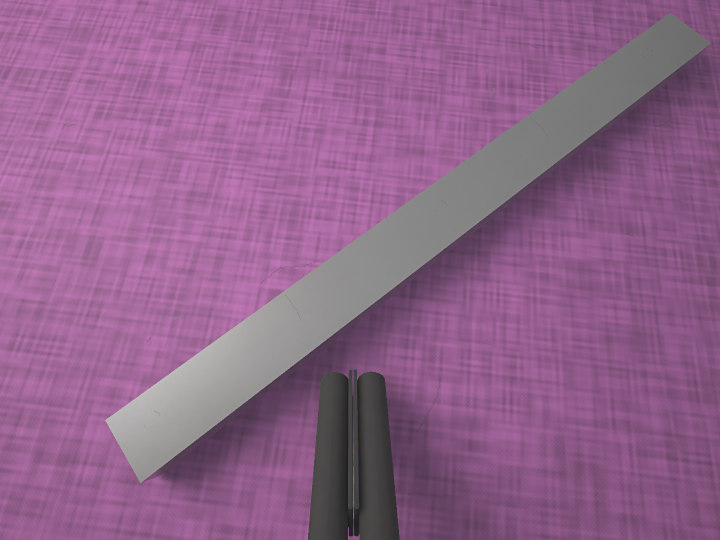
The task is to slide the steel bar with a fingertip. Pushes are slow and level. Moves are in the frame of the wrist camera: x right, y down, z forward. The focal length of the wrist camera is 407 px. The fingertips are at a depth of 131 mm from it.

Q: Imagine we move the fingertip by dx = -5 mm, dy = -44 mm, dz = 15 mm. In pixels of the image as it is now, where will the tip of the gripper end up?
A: [339, 248]

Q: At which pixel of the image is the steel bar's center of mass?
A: [455, 207]

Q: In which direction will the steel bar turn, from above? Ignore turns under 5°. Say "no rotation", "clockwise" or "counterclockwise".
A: clockwise
